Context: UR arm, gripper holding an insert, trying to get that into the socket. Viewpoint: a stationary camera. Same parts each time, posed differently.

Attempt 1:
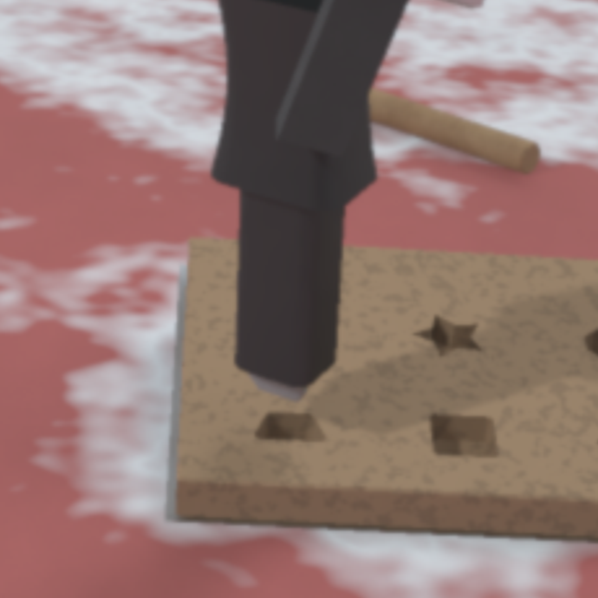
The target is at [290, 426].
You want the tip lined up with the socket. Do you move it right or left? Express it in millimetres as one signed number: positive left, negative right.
-1.4
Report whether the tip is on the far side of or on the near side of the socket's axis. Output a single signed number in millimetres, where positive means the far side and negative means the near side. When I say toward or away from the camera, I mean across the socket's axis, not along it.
-0.1
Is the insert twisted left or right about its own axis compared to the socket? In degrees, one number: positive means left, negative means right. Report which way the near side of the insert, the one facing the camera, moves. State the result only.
30
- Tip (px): [284, 389]
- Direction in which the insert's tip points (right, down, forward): [-0.03, 0.87, 0.50]
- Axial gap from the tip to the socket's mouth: 7.1 mm

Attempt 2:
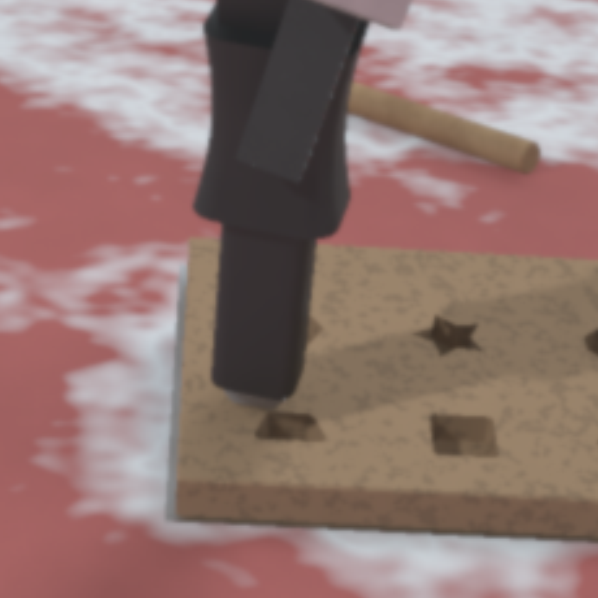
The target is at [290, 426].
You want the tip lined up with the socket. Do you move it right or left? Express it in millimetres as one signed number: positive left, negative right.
-5.7
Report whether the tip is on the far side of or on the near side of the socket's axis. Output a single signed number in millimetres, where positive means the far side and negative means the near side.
5.0
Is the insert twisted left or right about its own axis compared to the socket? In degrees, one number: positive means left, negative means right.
14
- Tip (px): [255, 398]
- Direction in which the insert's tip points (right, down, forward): [-0.07, 0.82, 0.57]
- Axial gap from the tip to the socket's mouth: 1.0 mm

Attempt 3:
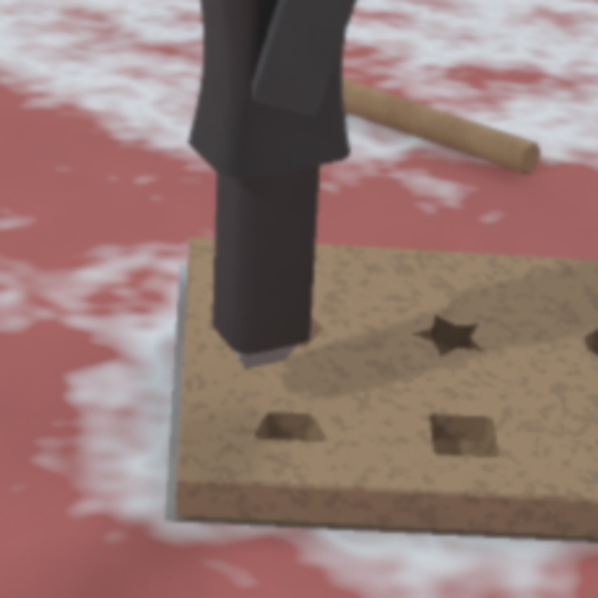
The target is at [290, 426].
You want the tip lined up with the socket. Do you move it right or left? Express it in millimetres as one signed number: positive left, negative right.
-5.6
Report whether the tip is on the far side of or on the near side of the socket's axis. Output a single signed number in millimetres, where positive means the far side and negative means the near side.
7.7
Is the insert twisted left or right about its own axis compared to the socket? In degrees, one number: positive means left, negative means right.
-25
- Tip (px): [260, 358]
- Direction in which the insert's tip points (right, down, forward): [-0.04, 0.87, 0.50]
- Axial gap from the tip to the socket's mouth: 6.8 mm

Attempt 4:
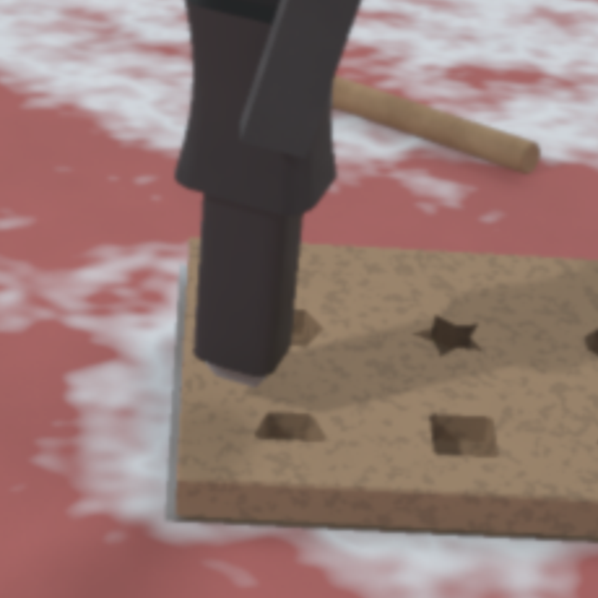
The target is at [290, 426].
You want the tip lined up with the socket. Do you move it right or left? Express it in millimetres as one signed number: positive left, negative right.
-8.4
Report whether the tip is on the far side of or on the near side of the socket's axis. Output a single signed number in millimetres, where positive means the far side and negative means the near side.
5.7
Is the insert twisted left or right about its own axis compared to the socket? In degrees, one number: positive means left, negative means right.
22
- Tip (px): [240, 374]
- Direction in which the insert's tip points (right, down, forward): [-0.07, 0.82, 0.57]
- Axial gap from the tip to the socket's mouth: 4.8 mm

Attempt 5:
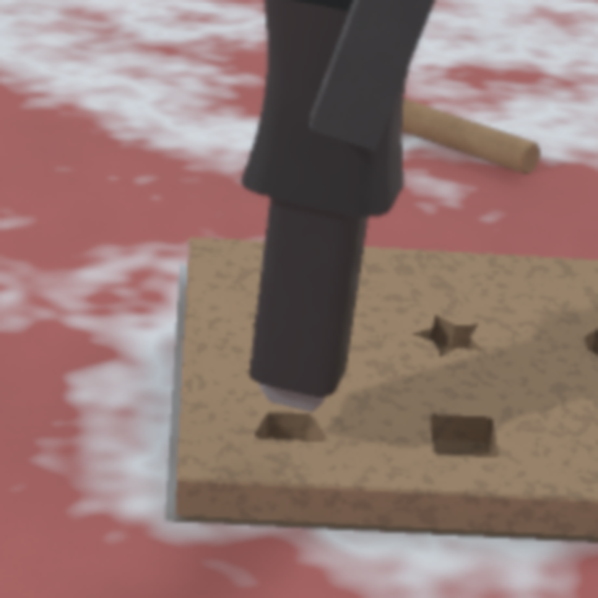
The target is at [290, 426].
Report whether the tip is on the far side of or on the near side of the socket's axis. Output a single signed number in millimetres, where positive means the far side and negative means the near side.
-4.3
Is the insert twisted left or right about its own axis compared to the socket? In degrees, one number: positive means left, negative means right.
17
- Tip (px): [294, 400]
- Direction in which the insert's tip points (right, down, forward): [-0.10, 0.87, 0.48]
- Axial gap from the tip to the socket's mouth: 8.4 mm

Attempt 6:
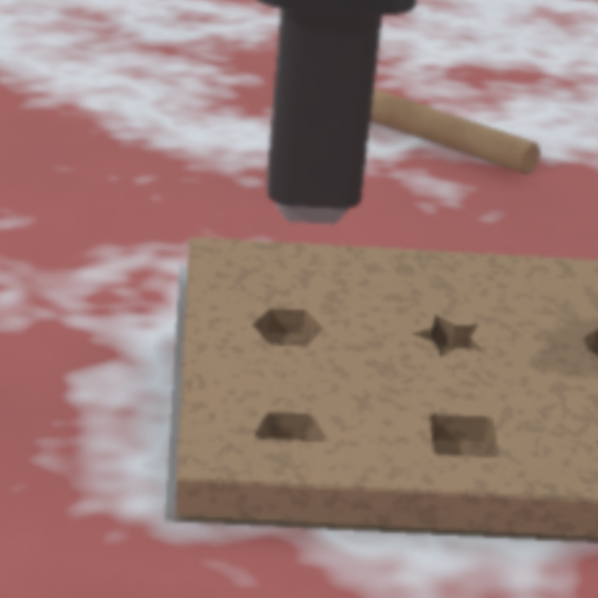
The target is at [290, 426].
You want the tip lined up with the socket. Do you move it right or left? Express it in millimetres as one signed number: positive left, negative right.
0.0
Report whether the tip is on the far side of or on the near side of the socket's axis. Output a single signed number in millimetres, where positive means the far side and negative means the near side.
0.0
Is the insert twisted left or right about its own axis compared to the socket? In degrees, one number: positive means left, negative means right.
0
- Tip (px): [310, 215]
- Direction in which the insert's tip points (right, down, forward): [-0.07, 0.82, 0.57]
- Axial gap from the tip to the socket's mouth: 38.5 mm
